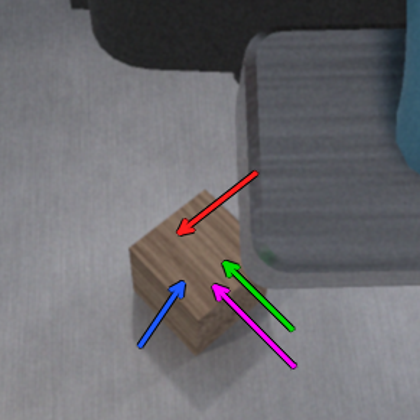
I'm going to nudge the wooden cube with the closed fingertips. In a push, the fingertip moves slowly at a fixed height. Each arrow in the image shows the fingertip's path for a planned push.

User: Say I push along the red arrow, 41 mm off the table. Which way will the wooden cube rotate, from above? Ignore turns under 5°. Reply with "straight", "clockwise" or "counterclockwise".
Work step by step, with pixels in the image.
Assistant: The push goes from (255, 173) to (179, 232).
In the image, it goes mostly left.
The center of mass is at (200, 273). Projected to the push's height, it's at (201, 257).
The push's line passes above the center of mass.
Pushing left, above the center of mass, turns it counterclockwise.
Answer: counterclockwise
